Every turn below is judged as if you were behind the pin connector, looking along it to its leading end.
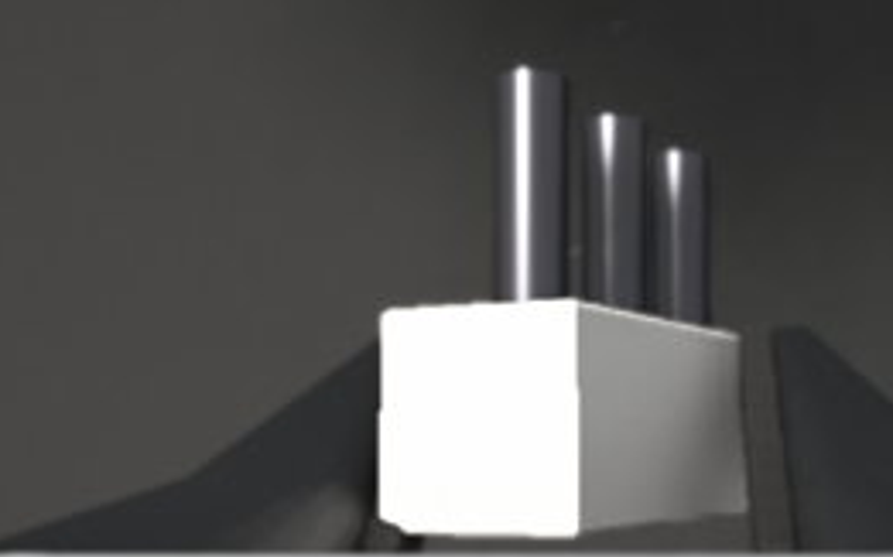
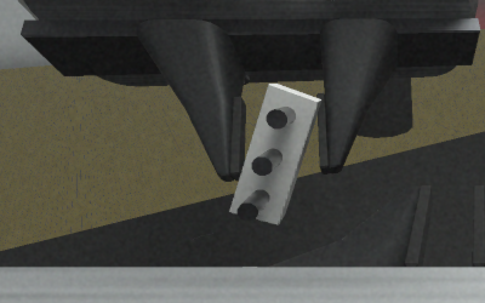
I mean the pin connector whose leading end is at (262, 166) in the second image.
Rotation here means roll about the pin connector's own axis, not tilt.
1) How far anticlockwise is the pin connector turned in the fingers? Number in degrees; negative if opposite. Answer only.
23
